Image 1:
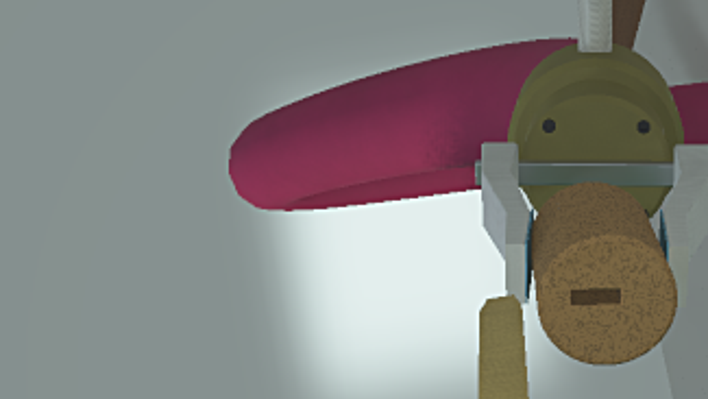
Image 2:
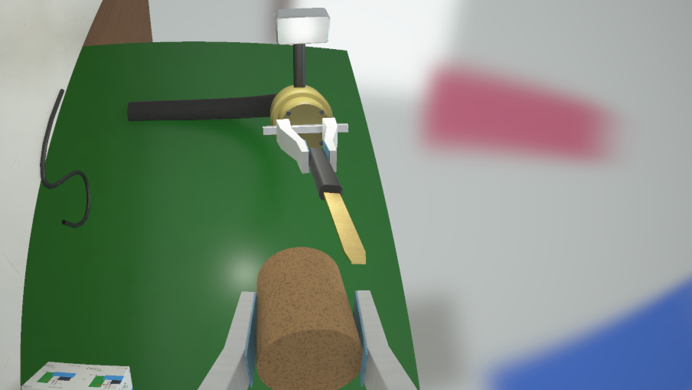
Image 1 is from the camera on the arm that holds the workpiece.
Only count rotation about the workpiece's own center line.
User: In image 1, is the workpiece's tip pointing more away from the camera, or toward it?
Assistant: Away

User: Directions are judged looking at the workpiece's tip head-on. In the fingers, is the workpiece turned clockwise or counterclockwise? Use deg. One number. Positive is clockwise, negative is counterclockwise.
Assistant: 8

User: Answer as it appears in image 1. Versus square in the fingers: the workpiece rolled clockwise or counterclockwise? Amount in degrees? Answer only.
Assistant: Counterclockwise, 8 degrees

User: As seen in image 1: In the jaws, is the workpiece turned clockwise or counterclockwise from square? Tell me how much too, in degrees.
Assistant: Counterclockwise, 8 degrees
